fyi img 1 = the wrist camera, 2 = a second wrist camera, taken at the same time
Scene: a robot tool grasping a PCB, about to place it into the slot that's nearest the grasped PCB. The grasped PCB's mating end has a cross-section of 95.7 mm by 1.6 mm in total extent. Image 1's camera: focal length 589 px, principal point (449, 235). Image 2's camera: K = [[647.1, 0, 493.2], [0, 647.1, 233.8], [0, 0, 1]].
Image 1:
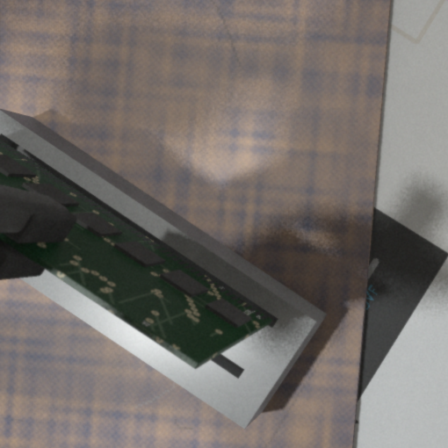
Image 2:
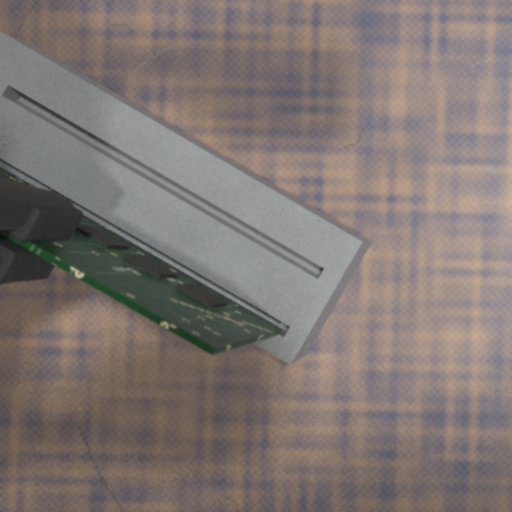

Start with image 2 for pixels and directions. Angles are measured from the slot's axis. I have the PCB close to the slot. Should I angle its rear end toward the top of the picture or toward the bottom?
Bottom
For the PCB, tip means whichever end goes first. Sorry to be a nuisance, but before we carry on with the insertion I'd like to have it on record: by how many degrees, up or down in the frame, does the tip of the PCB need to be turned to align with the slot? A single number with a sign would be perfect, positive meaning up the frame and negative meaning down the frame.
+3°
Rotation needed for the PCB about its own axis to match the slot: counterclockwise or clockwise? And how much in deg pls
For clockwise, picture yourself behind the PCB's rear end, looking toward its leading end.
0 deg
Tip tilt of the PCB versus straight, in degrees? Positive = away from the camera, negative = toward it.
+2°
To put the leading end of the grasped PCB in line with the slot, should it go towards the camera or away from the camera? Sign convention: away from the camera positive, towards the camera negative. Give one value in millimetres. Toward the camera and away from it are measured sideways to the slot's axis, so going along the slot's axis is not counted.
0
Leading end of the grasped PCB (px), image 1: (132, 230)
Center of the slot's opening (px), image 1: (136, 230)
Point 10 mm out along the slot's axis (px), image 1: (117, 230)
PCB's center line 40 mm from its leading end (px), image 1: (27, 239)
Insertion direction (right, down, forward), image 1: [0.01, -0.01, 1.00]
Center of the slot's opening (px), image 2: (128, 240)
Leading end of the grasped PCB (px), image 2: (123, 240)
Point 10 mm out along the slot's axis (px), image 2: (106, 239)
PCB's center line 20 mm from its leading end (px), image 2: (77, 236)
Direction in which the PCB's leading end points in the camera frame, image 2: [-0.04, 0.06, 1.00]
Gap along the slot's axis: 2 mm
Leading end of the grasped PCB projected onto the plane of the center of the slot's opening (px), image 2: (128, 240)
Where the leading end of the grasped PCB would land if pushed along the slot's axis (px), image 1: (137, 230)
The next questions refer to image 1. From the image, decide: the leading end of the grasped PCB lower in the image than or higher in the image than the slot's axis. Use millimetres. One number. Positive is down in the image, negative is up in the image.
0
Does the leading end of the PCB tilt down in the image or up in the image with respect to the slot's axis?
Up
